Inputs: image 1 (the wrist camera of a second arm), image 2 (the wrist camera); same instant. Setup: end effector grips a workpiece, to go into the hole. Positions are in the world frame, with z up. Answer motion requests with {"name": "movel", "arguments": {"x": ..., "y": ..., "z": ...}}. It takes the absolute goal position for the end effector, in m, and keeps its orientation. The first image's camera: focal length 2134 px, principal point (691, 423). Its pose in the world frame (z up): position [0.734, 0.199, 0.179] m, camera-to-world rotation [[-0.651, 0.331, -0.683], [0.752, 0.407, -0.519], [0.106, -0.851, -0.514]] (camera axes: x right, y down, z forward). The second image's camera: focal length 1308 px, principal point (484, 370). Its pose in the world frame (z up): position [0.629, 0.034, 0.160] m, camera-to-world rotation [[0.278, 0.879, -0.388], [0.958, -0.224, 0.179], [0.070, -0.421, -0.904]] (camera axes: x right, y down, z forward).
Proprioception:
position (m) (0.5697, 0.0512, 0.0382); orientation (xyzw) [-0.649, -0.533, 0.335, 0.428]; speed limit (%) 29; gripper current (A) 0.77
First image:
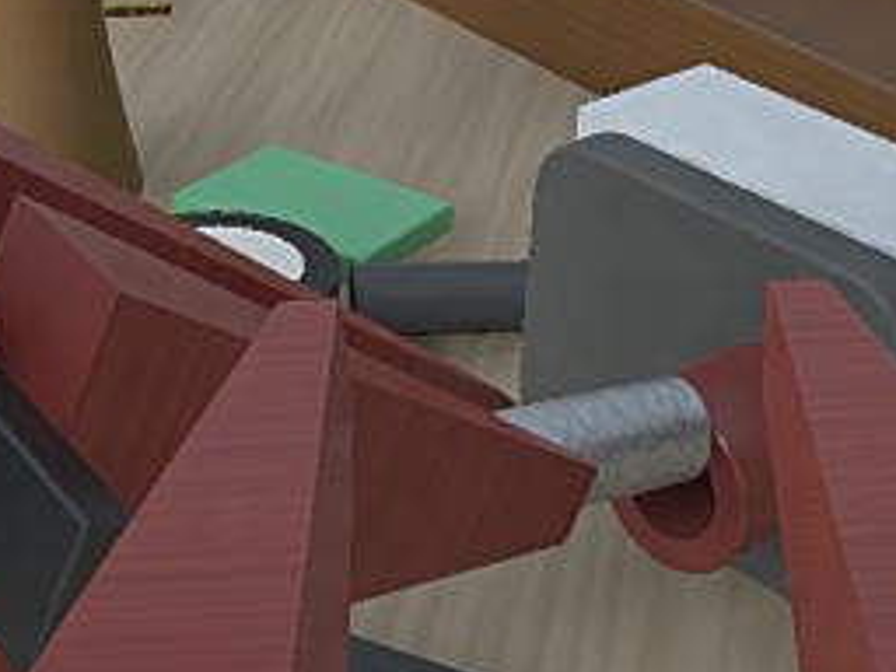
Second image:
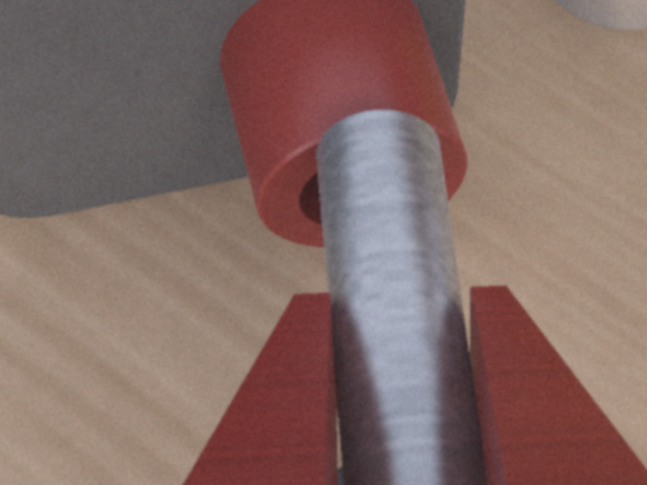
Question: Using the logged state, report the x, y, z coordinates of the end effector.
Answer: (0.5697, 0.0512, 0.0382)
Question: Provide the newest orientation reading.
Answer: [-0.649, -0.533, 0.335, 0.428]
